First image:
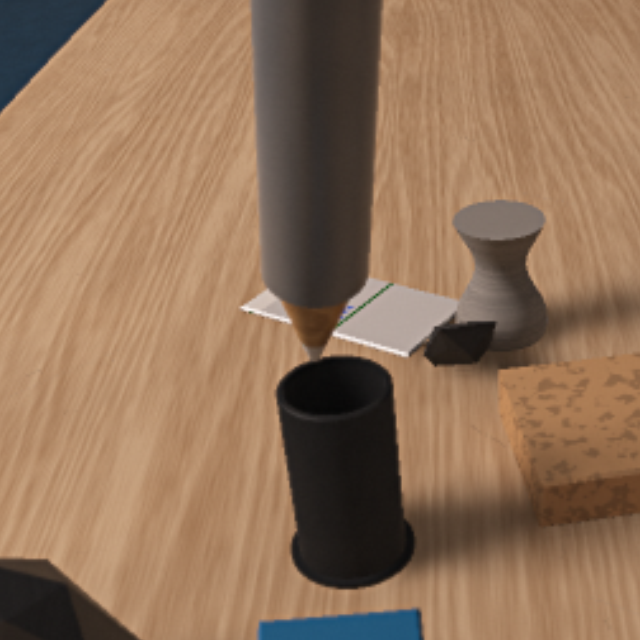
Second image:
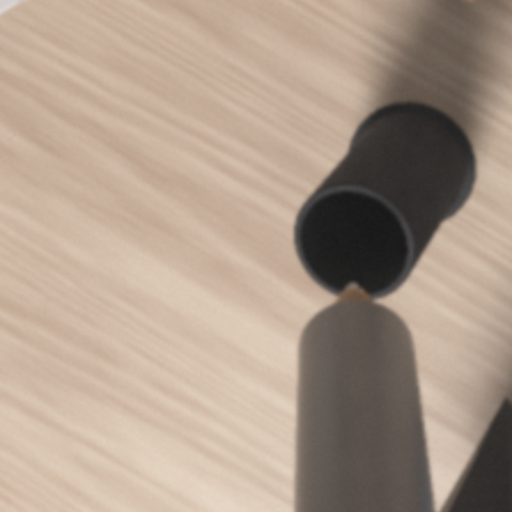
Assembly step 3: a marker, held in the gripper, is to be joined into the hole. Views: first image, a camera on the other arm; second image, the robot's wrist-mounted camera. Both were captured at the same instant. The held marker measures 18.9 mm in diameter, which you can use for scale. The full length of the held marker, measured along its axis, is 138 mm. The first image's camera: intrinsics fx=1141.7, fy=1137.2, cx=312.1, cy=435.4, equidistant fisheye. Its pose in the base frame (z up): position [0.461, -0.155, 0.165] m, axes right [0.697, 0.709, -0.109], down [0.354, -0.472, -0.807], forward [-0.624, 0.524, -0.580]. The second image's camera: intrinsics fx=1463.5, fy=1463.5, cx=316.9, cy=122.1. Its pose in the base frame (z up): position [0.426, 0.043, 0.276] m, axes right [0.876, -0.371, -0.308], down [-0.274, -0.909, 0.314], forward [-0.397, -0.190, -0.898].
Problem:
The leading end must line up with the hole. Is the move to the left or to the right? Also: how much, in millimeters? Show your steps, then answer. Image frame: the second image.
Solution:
Leading end at [352, 288], hole at [353, 243]
Gap along the axis ≈ 9.3 mm
Pushed straight in, it lands at [367, 266]
Its miss has a component of 14.5 px to the right
Scale that way ≈ 5.33 px/mm
Offset = 14.5 / 5.33 = 2.7 mm
So: Left, 2.7 mm

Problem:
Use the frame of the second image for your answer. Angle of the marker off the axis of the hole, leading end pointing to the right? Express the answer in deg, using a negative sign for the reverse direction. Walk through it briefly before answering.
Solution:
Leading end at [352, 288]
50 mm back along its center line: [360, 441]
If it were straight, that would be at [254, 430]
The difference has a component of 102.7 px to the right
At about 6.66 px/mm, that's 102.7 / 6.66 = 15.4 mm
Its rear end leans asin(15.4 / 50) = 18° that way, so its leading end points to the left
So: -18

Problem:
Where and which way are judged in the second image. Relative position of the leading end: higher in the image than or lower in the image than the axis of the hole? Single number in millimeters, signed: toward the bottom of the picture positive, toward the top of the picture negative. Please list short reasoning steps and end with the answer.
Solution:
Leading end at [352, 288], hole at [353, 243]
Gap along the axis ≈ 9.3 mm
Pushed straight in, it lands at [367, 266]
Its miss has a component of 21.1 px toward the bottom of the picture
Scale that way ≈ 5.03 px/mm
Offset = 21.1 / 5.03 = 4.2 mm
So: 4.2
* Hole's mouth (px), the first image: [334, 385]
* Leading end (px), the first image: [314, 357]
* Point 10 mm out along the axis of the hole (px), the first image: [328, 342]
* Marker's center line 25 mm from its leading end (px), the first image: [314, 263]
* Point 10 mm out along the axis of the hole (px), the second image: [337, 265]
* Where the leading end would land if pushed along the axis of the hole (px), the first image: [319, 398]
